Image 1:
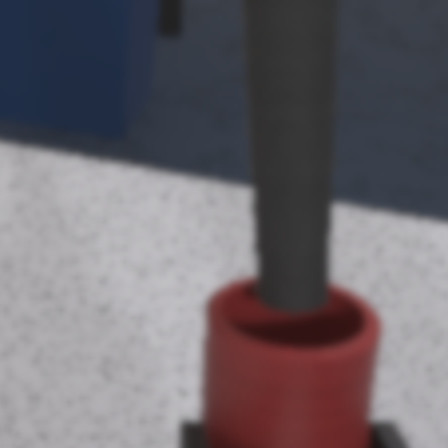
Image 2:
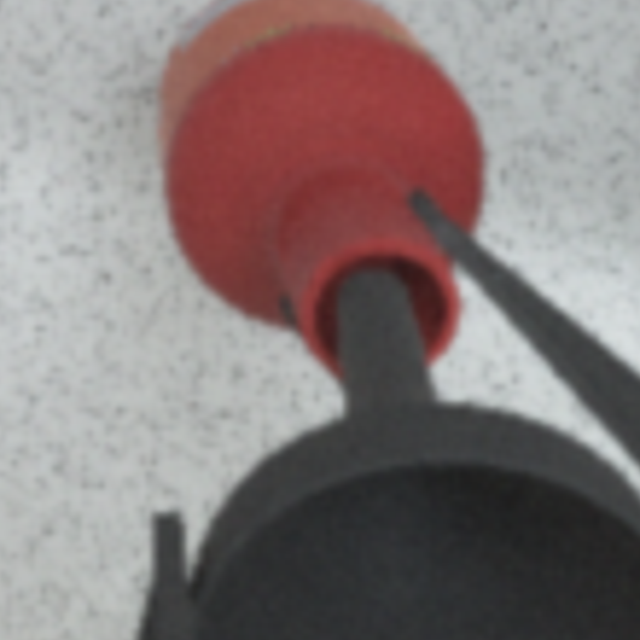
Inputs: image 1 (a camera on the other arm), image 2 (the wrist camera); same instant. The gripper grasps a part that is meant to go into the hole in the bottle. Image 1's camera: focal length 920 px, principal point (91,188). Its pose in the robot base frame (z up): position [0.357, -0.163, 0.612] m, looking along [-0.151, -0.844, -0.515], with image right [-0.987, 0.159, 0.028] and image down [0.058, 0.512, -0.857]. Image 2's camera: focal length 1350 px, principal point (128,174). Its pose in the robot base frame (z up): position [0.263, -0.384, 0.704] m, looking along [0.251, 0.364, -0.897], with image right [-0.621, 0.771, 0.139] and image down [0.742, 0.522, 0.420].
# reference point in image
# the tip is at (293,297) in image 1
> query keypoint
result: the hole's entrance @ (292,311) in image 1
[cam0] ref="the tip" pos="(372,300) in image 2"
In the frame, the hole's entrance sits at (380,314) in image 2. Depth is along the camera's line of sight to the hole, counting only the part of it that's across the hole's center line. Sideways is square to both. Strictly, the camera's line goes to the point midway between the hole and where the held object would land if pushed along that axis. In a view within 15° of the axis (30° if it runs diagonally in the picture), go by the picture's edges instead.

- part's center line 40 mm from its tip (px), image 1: (290,30)
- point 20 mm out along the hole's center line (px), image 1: (303,184)
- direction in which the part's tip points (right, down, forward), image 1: [0.07, 0.95, 0.30]
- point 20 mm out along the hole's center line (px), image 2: (405,373)
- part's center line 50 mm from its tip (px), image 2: (403,468)
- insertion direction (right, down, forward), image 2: [0.00, -0.32, 0.95]
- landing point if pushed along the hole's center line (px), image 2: (371,298)
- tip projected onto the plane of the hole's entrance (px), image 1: (292,301)
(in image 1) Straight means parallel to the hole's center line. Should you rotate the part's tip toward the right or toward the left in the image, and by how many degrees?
Toward the left, 5°
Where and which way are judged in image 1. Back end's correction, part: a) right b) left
a
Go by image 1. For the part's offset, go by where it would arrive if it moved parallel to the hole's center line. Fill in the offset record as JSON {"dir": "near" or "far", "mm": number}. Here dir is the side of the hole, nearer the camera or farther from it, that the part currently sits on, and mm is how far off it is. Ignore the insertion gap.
{"dir": "far", "mm": 3.2}
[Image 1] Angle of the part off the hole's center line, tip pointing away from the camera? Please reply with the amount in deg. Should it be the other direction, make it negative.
-3
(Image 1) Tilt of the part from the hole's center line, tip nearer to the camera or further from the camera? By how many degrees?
nearer, 3°
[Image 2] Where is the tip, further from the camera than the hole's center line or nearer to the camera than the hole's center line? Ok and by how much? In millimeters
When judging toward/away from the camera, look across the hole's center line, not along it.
nearer, 3.2 mm
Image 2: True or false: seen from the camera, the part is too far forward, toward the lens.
True
